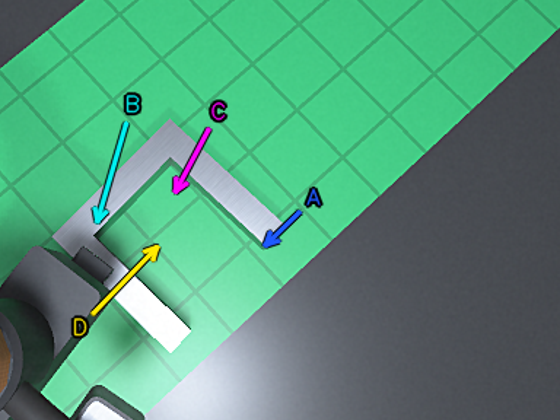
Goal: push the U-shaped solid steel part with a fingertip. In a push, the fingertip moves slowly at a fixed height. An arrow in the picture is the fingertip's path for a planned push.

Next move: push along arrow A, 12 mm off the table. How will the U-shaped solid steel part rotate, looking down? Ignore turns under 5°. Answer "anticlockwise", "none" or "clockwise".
clockwise
